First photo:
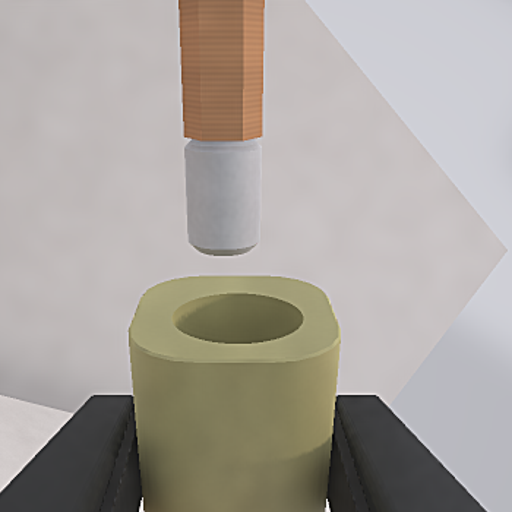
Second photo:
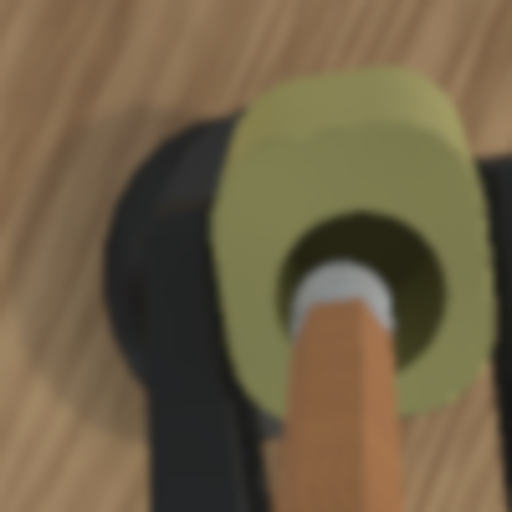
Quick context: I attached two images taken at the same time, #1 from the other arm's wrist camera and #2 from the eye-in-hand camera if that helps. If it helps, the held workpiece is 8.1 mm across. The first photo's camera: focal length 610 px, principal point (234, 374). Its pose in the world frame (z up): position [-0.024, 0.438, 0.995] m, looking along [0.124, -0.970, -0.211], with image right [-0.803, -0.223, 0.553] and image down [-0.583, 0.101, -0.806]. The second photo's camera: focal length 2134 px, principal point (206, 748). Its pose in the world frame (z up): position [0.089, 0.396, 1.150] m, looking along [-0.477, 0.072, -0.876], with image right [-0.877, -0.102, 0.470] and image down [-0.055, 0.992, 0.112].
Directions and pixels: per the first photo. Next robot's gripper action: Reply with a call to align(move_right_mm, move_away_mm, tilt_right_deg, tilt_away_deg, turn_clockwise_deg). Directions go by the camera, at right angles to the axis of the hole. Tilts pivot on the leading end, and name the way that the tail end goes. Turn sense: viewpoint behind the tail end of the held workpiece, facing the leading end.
align(1.5, -1.2, 0, 0, 0)
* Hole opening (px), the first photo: (237, 316)
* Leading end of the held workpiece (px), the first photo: (224, 248)
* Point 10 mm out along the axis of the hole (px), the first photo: (237, 231)
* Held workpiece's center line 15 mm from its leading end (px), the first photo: (222, 102)
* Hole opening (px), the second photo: (360, 297)
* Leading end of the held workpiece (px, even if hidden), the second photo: (341, 308)
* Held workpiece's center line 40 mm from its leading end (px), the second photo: (340, 447)
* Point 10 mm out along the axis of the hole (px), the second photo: (361, 325)
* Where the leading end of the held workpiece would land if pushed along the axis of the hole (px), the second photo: (342, 287)
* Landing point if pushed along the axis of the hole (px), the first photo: (224, 312)
